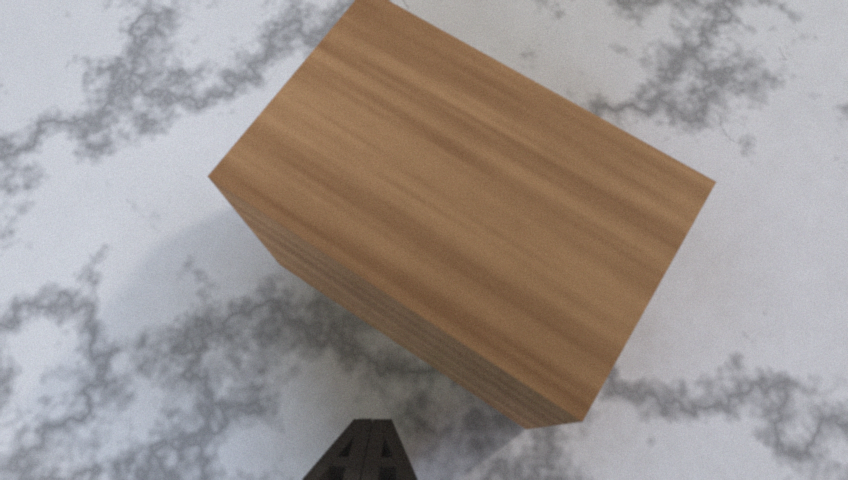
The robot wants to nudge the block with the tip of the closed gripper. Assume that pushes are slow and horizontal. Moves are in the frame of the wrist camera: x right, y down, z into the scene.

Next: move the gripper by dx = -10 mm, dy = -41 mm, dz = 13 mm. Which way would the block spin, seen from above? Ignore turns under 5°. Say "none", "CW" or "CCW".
CW

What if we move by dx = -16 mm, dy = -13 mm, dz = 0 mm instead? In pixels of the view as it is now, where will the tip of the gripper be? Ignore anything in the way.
[292, 385]

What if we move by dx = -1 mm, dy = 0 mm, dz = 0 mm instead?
[368, 454]
